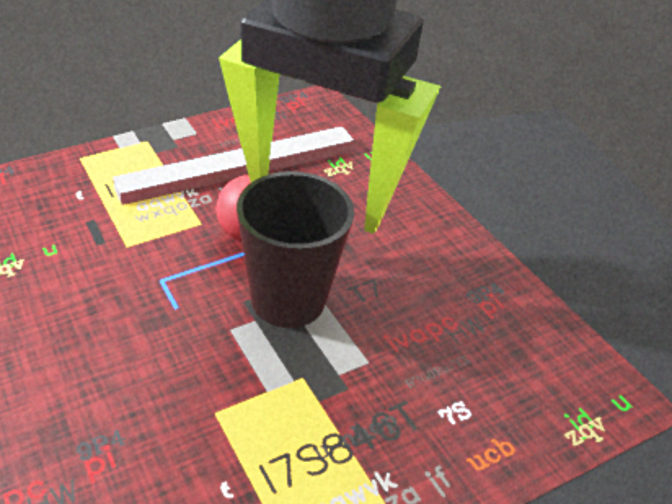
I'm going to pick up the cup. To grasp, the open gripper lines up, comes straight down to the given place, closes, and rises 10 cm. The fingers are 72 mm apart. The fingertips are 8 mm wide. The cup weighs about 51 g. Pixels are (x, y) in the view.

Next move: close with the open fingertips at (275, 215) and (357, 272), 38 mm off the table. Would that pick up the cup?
Yes
